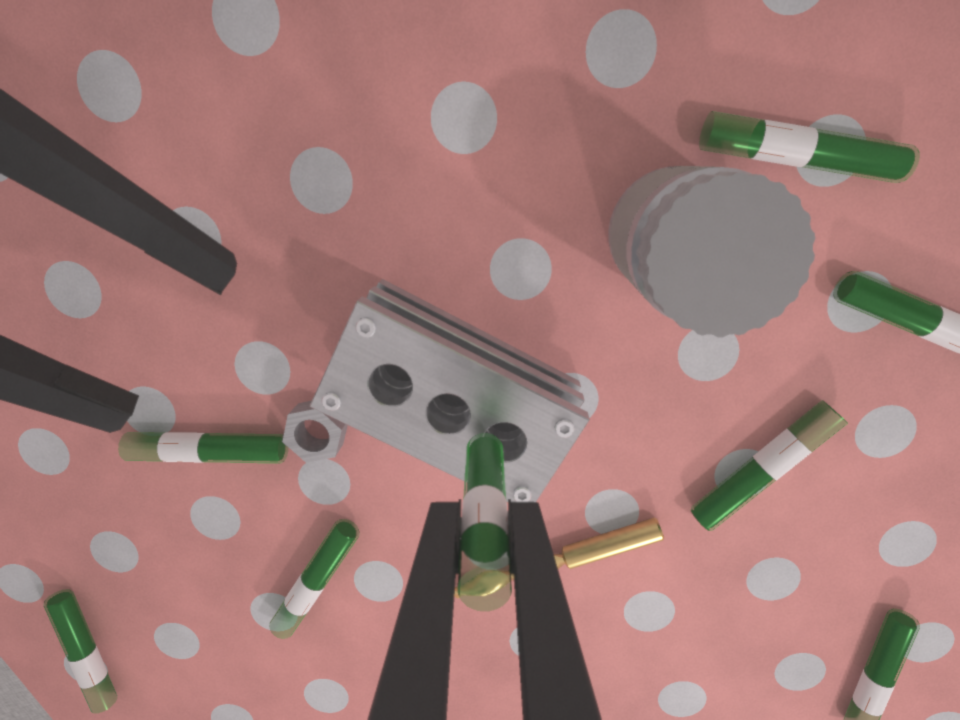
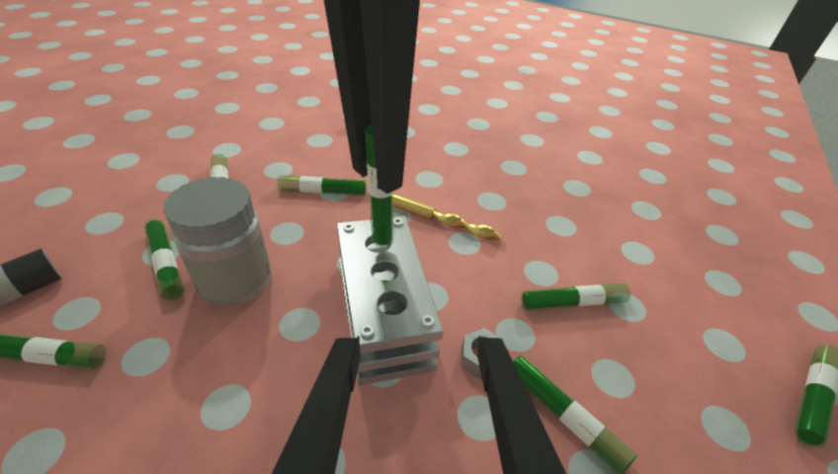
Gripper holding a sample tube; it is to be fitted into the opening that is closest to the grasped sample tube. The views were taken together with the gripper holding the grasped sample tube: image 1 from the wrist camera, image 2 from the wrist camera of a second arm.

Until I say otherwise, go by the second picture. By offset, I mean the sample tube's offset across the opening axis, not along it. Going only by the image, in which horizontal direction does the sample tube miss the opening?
Rightward
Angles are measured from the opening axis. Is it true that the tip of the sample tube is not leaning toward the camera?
No
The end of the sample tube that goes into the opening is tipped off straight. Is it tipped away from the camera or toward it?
toward
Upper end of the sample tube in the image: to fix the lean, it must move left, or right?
right
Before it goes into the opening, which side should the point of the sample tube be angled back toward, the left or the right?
It should be angled back toward the left.
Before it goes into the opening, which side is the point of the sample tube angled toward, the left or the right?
It's angled toward the right.
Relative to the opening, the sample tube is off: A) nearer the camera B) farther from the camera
A
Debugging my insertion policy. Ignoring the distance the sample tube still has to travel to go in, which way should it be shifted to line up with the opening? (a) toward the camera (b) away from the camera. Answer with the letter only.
b
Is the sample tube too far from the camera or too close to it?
Too close to the camera, by 5.2 mm.
